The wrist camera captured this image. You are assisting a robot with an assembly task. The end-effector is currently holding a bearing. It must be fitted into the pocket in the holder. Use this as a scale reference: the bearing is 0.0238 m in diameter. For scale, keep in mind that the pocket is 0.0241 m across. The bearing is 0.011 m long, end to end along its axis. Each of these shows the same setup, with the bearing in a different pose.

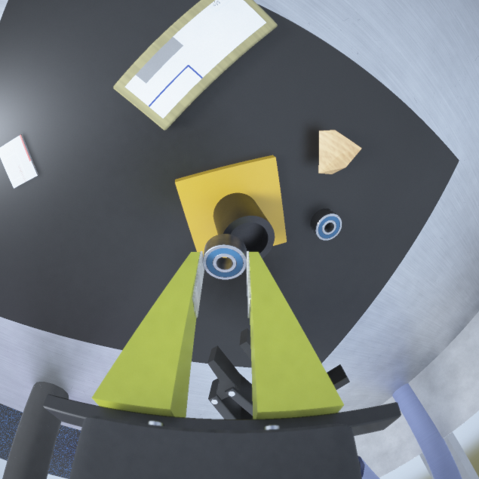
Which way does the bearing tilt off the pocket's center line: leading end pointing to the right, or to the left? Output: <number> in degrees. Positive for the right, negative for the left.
12

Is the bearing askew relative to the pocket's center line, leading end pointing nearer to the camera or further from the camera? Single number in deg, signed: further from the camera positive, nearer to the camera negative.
-1

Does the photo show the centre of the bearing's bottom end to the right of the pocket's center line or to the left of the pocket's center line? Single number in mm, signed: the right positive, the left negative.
-15

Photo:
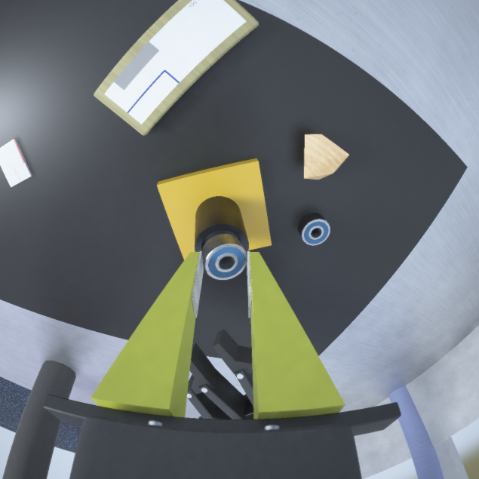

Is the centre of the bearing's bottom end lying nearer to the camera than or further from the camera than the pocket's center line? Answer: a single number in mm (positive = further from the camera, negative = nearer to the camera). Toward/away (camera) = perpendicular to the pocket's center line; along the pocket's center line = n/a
-2

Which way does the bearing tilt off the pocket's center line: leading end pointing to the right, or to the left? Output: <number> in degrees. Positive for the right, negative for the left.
-10

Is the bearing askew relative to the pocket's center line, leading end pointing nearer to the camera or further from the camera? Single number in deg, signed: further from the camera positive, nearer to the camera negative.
0

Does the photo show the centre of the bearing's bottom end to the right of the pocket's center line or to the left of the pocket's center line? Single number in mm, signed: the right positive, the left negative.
0

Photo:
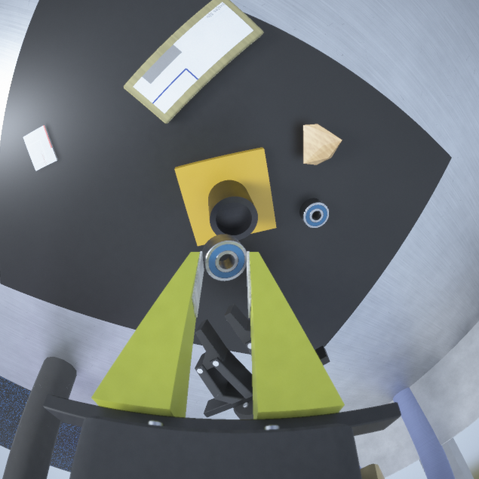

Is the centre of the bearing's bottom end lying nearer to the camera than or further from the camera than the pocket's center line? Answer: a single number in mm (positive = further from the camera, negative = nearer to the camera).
4

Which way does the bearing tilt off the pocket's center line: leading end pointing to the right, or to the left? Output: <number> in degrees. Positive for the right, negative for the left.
-11

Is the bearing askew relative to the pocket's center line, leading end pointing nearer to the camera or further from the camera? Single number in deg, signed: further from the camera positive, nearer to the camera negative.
6

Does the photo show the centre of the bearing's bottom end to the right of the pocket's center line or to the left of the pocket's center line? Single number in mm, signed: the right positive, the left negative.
-11

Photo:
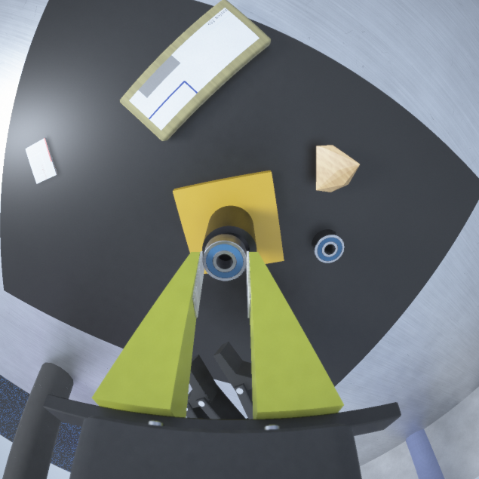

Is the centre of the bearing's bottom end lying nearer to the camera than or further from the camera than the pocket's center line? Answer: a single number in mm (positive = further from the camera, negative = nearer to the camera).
-1

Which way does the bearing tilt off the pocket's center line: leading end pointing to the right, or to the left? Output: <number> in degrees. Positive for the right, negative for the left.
1

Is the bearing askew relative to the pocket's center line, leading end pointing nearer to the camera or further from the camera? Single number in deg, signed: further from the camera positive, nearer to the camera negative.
4

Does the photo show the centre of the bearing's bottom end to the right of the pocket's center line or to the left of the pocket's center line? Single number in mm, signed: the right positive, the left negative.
-2

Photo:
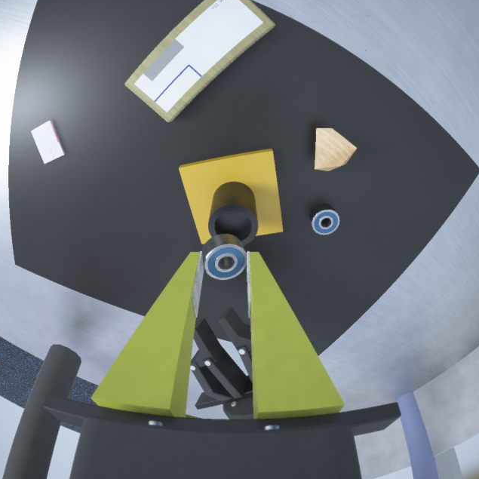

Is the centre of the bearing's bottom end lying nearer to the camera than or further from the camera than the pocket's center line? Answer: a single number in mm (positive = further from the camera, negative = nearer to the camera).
0

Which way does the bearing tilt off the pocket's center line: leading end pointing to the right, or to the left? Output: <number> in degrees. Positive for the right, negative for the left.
-14

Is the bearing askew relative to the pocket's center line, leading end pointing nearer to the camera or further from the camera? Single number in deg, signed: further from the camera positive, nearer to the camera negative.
2

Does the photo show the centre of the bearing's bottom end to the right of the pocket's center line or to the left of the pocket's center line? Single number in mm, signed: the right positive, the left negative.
-6

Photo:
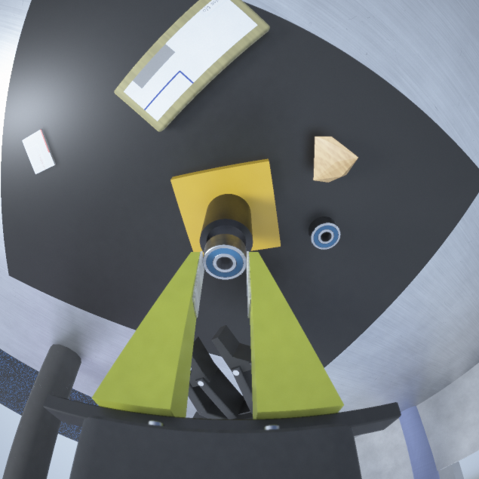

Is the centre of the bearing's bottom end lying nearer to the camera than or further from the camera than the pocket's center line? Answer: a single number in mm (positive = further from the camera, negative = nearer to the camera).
-2

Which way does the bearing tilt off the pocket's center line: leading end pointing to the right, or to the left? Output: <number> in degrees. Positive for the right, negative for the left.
-1

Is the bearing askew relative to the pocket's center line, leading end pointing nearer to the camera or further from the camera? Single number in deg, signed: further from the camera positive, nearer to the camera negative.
-2

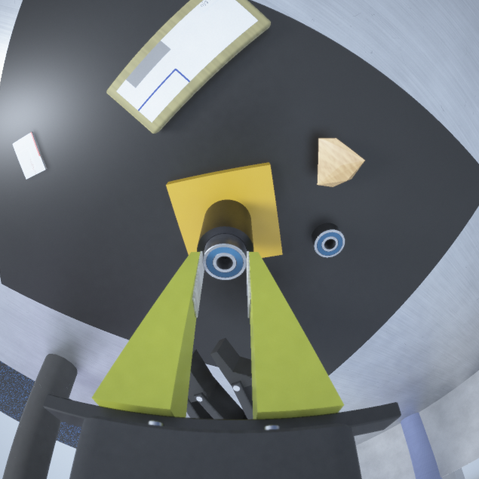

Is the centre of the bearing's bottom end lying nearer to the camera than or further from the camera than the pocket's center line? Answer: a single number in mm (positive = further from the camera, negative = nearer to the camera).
0

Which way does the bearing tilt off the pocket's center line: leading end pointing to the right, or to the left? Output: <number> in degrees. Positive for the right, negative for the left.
0

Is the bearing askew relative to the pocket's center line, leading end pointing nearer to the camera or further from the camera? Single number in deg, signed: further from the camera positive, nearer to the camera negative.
0

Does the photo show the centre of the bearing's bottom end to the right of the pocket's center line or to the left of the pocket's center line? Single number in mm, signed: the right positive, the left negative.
0

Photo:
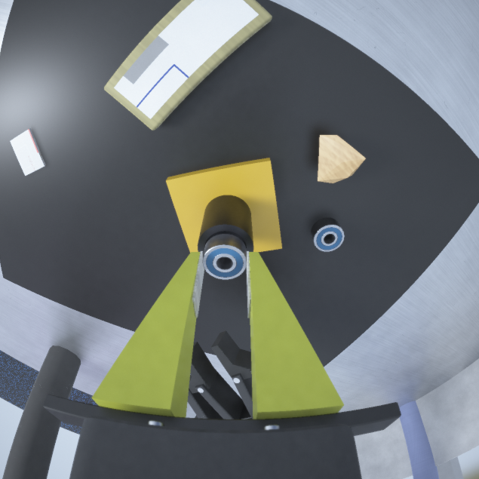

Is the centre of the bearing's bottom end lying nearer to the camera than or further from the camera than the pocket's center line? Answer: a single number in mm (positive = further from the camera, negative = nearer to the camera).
0

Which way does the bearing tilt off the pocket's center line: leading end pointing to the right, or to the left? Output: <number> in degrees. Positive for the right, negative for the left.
0

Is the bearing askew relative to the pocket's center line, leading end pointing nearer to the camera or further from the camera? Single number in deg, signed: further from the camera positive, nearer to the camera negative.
0

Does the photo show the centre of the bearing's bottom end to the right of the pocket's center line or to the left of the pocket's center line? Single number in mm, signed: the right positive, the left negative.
0
